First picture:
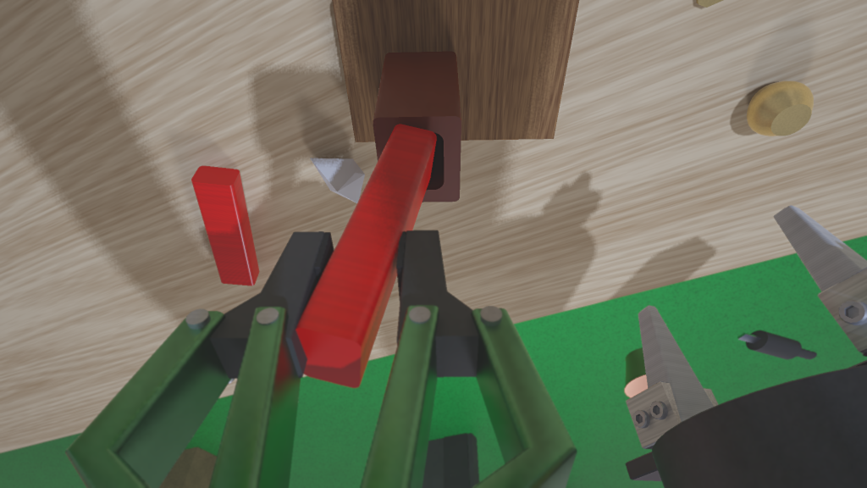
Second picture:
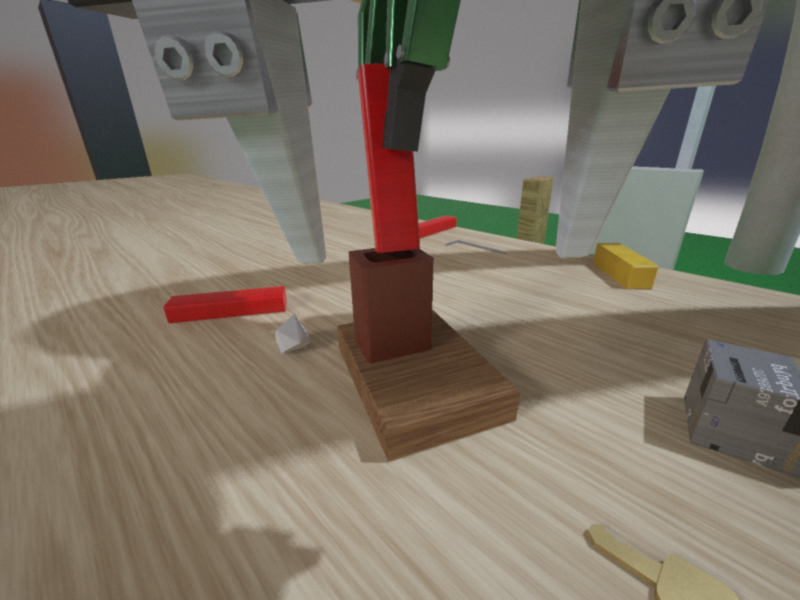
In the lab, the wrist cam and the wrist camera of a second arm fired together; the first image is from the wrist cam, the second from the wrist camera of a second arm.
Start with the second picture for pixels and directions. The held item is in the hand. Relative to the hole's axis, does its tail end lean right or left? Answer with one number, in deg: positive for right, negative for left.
-4

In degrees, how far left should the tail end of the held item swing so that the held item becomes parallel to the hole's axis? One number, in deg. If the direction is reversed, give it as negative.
-4

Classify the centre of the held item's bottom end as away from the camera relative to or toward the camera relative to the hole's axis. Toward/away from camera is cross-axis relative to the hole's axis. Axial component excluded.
Away

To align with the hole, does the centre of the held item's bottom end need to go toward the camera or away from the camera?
Toward

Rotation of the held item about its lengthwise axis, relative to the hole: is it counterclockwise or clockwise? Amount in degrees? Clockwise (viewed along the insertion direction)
9° clockwise

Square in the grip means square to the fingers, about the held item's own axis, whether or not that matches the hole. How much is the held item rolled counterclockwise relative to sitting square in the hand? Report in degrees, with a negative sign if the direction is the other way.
-9

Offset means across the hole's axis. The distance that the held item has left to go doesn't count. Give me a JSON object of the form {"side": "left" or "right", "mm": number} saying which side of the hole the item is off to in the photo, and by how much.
{"side": "right", "mm": 4.0}

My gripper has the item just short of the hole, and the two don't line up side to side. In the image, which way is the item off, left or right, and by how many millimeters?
Right, 4.0 mm

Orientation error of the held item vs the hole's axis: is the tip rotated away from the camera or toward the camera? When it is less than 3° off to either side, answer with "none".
Toward

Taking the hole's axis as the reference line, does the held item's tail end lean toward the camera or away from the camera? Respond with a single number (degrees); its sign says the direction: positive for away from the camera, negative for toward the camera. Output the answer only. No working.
11
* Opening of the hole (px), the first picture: [419, 162]
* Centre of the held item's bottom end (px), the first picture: [412, 154]
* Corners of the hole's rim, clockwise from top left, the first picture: [391, 133], [443, 132], [444, 189], [397, 190]
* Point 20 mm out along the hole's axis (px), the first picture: [417, 197]
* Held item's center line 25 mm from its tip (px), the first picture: [395, 198]
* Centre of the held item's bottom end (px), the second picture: [397, 249]
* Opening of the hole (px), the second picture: [389, 254]
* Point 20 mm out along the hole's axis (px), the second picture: [388, 216]
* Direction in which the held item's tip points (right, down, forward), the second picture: [0.08, 0.97, 0.23]
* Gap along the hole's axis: 1.9 mm
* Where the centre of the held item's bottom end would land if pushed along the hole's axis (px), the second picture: [397, 252]
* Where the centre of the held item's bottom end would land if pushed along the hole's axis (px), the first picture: [413, 151]
